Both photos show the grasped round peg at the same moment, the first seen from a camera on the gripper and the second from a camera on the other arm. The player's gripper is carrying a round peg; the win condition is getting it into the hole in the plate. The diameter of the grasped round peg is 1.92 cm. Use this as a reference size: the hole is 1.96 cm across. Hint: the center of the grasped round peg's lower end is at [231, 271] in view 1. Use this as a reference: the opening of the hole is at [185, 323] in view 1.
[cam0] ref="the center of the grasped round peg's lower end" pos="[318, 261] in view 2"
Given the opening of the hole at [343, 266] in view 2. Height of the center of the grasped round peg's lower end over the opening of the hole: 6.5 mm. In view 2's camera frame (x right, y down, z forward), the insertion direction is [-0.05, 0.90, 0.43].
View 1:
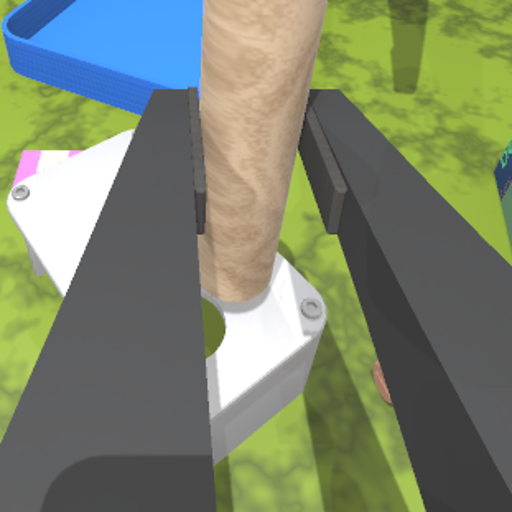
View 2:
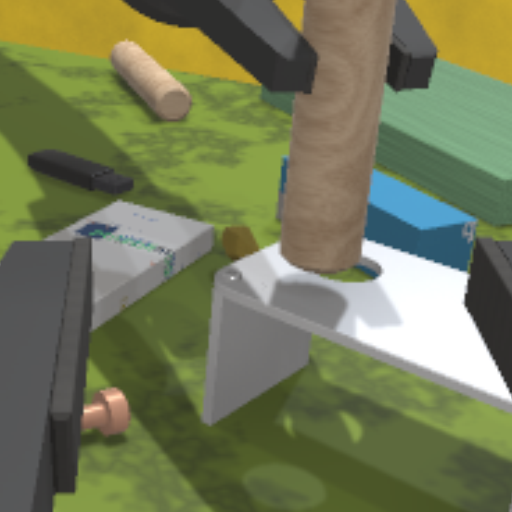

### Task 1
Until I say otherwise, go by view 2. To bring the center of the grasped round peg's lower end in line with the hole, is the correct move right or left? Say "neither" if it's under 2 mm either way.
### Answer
right
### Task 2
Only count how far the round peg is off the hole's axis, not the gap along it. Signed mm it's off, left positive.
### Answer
6.0 mm
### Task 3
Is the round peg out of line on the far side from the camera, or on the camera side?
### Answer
On the camera side, 14.3 mm.
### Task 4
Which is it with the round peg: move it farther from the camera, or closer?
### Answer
Move it farther from the camera, 14.3 mm.
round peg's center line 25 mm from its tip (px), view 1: [239, 206]
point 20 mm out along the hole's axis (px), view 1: [185, 276]
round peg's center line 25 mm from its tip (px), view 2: [330, 160]
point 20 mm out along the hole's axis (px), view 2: [354, 191]
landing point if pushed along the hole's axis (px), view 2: [315, 285]
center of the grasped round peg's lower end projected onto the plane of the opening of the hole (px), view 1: [230, 285]
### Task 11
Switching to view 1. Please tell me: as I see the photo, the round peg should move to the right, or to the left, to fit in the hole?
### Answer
To the left
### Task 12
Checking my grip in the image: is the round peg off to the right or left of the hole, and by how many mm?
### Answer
Right, 10.6 mm
